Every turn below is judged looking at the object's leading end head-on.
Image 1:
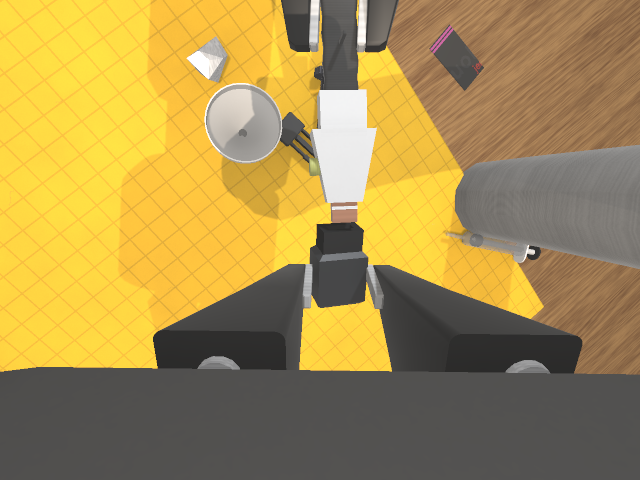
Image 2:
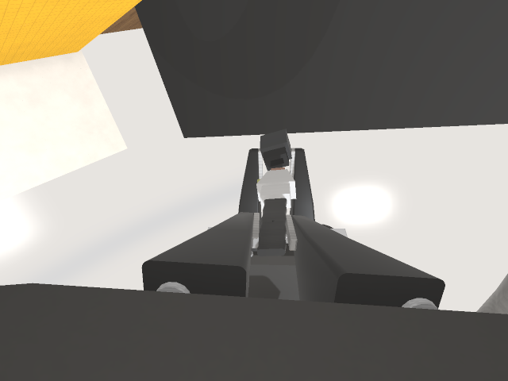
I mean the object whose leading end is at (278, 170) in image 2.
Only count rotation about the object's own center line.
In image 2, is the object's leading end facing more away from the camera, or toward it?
Away
